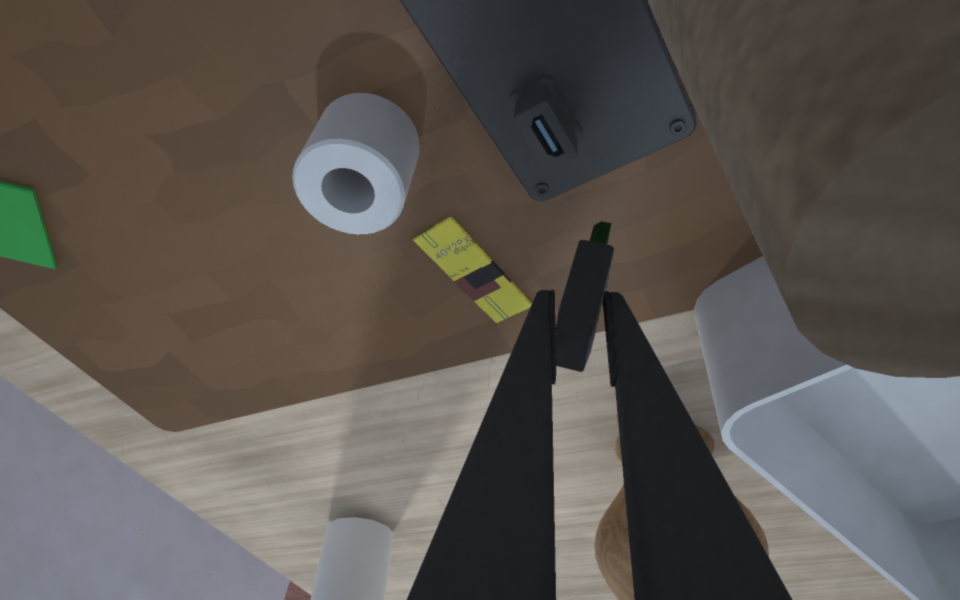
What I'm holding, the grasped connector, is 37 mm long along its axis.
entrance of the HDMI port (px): (546, 137)
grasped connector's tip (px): (600, 238)
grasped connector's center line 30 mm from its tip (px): (576, 327)
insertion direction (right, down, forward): [0.09, -0.69, 0.72]
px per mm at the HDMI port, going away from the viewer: 3.1
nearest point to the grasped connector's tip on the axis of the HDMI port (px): (545, 190)
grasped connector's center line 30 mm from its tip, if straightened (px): (606, 316)
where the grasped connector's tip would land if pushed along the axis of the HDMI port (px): (595, 183)

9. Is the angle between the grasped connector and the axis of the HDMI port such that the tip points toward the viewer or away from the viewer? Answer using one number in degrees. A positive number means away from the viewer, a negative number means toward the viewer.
-9.2

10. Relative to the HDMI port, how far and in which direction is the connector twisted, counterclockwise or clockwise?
It's twisted 31.6° clockwise.

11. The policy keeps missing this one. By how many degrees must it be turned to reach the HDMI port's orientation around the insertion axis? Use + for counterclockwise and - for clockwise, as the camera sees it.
31.6°

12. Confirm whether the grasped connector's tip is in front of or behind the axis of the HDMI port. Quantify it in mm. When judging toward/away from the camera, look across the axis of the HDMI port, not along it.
behind, 16.5 mm

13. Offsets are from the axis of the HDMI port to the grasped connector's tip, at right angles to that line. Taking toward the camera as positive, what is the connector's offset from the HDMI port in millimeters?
-16.5 mm

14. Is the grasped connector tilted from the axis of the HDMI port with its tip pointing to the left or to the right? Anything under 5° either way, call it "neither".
right

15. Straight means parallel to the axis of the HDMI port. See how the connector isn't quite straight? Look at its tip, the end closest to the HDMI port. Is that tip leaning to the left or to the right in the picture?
Right
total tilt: 16.6°
